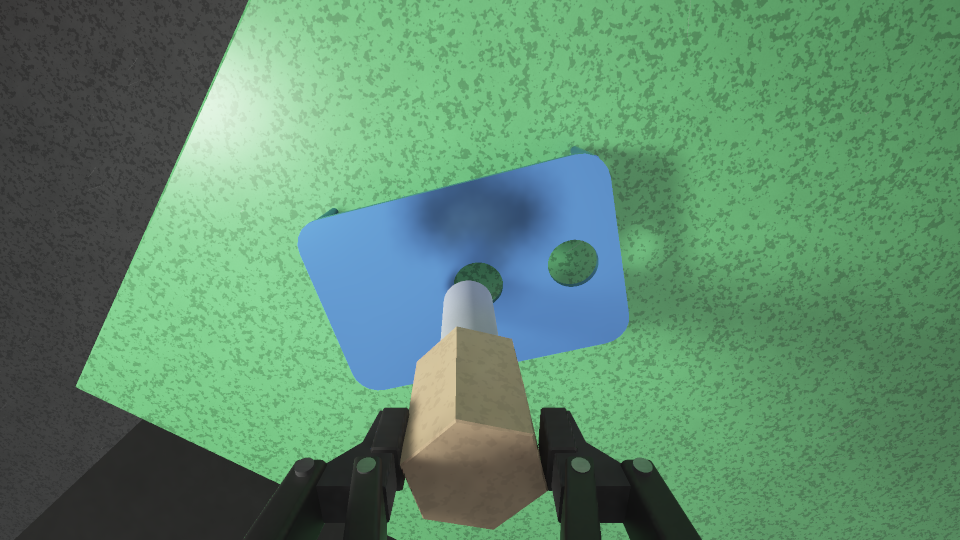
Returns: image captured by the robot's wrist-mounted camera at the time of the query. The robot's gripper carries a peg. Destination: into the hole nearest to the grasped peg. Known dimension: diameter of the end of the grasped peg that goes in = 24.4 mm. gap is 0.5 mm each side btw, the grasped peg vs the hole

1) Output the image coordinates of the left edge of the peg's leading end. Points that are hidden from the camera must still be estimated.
(443, 302)
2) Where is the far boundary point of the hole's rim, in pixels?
(477, 307)
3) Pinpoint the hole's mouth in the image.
(478, 285)
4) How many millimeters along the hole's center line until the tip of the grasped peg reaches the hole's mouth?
8.2 mm
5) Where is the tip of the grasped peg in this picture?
(468, 303)
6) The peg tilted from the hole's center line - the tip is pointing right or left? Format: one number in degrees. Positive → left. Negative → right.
+3
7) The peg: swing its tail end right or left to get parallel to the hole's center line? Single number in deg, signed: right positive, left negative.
-3
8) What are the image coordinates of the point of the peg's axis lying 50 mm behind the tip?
(470, 360)
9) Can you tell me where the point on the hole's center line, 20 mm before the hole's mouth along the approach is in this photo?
(478, 303)
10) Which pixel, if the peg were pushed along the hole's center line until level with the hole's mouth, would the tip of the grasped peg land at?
(468, 295)
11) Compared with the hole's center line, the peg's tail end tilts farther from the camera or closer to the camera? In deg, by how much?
0°
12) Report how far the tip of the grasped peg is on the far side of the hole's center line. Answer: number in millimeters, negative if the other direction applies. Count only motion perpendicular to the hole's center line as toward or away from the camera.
+6.1
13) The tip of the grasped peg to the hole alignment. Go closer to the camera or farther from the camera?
Closer
